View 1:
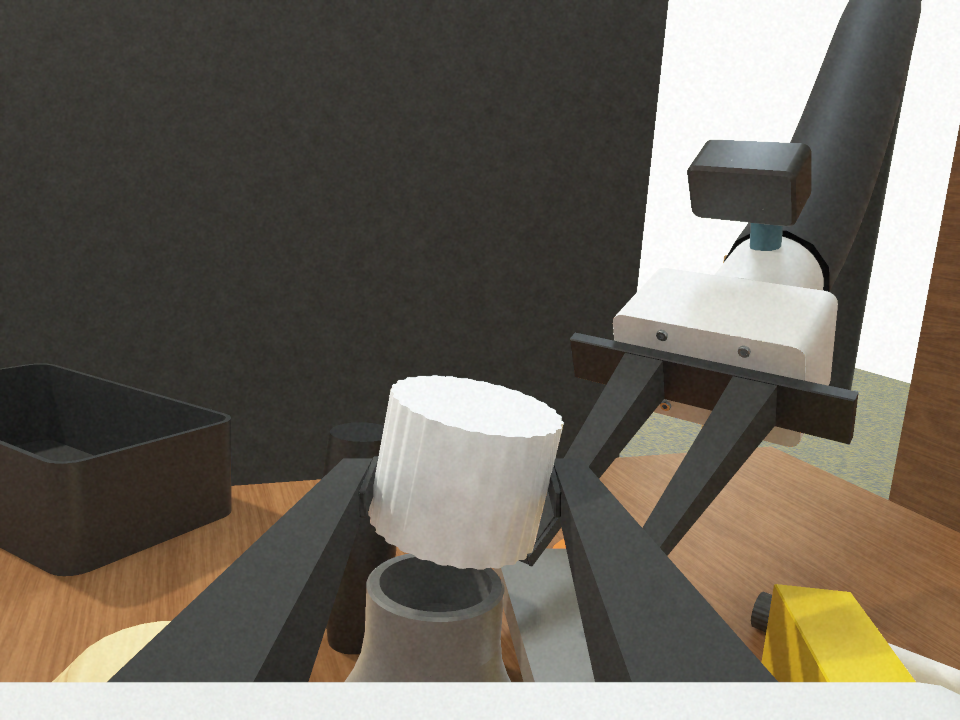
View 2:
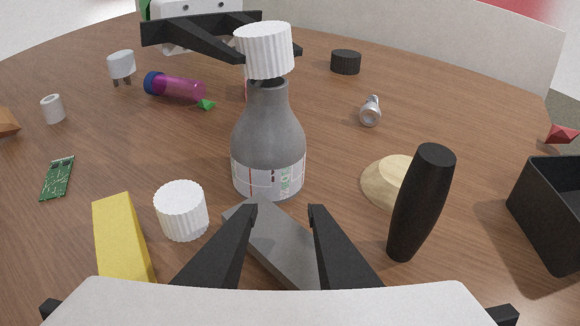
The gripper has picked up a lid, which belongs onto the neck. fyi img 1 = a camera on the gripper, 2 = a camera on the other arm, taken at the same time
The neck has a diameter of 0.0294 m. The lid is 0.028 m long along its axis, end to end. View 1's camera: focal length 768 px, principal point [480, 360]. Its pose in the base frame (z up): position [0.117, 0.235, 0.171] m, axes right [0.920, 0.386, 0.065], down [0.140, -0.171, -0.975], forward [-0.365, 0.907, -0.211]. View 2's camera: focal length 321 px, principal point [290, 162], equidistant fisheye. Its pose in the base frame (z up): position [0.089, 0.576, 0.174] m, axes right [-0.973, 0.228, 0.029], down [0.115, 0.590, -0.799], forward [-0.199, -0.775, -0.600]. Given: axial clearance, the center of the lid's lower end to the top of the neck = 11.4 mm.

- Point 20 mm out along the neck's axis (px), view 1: [441, 493]
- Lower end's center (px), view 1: [452, 524]
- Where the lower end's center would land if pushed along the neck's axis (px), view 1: [449, 573]
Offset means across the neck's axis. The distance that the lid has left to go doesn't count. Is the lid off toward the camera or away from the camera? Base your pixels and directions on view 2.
toward the camera
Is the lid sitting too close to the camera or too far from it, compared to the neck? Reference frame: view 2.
Too close
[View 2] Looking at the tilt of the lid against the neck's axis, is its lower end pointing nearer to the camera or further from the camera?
Further
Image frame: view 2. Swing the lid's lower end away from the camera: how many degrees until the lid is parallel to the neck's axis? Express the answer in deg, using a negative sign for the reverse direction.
-2.8
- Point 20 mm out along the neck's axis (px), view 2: [267, 53]
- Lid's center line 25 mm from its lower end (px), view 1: [475, 416]
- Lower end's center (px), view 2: [267, 67]
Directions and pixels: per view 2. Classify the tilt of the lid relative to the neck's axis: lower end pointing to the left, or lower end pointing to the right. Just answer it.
Right
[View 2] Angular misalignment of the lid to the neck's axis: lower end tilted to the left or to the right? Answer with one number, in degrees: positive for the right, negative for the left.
+7.4
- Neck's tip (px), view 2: [267, 80]
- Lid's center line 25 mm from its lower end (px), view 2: [262, 32]
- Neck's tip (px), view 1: [436, 581]
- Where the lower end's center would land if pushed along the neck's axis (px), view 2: [267, 83]
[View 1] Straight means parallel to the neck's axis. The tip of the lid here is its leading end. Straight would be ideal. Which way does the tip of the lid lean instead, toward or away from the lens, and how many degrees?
Away from the lens, 1.8°
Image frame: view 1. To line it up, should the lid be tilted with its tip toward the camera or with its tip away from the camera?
Tilt it 1.8° with its tip toward the camera.
